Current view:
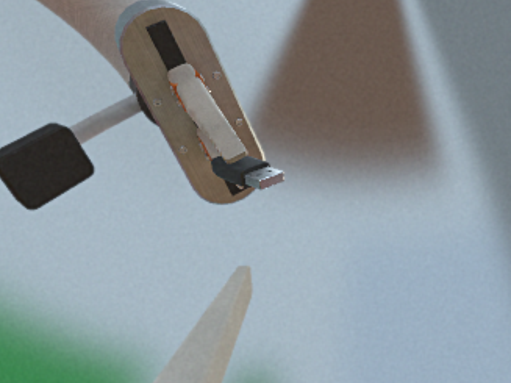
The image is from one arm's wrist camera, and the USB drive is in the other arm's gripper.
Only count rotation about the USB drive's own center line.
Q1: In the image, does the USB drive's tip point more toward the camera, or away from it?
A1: Toward
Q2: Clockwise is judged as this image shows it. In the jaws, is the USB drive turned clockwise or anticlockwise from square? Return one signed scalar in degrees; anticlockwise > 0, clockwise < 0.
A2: -17
